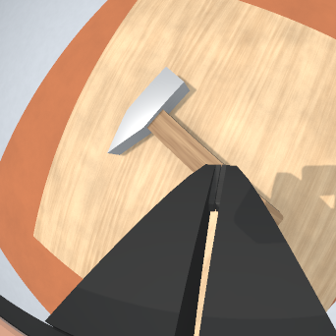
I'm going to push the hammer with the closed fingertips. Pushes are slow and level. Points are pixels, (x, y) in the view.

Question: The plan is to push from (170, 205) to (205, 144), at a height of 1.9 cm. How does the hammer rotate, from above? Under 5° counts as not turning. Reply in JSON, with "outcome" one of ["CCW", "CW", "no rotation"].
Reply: {"outcome": "CCW"}
